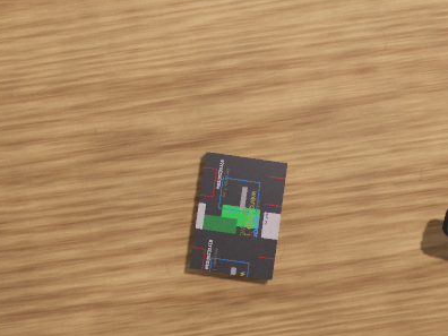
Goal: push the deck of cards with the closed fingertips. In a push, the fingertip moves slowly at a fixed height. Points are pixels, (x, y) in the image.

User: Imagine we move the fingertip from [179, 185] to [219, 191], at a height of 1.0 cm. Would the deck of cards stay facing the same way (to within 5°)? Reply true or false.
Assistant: false
